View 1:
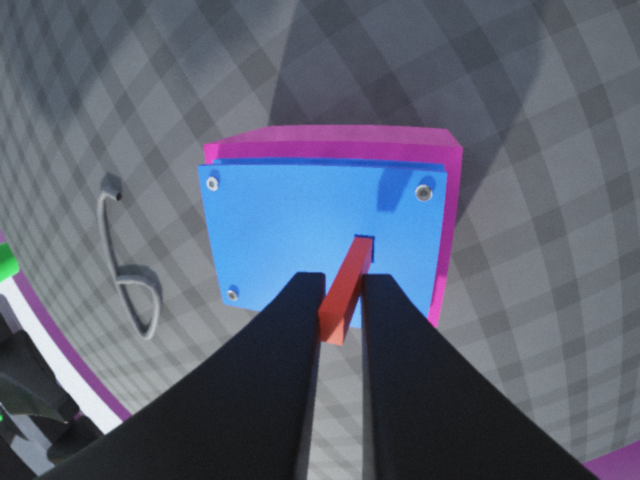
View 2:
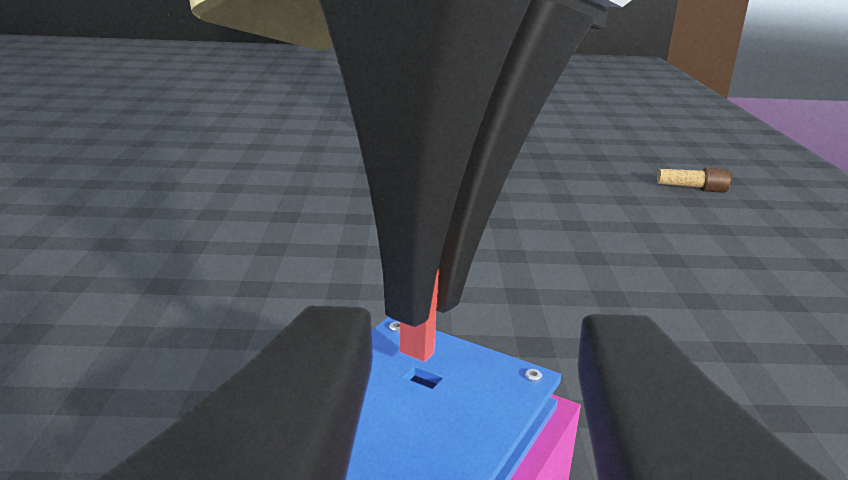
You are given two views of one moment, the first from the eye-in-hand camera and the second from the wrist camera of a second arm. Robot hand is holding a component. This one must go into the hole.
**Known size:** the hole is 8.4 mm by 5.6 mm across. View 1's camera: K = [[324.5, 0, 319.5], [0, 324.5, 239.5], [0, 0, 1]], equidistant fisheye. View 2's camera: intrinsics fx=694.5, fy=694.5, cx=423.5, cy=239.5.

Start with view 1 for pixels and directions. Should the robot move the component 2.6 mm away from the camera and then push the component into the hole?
Yes. It's already straight, so go ahead.
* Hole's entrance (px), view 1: (364, 248)
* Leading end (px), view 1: (362, 250)
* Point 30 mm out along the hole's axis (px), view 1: (338, 315)
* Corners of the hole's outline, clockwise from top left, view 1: (354, 234), (374, 236), (373, 263), (354, 260)
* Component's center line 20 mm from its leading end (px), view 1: (344, 295)
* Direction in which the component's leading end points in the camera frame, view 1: [0.30, -0.43, 0.85]
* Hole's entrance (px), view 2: (423, 377)
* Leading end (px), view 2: (416, 352)
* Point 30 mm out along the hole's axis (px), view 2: (427, 271)
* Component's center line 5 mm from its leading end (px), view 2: (417, 335)
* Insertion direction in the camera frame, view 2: [-0.03, 0.90, 0.43]
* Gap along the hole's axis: 6.2 mm
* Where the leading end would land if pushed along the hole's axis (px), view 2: (415, 372)
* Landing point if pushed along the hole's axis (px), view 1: (366, 240)
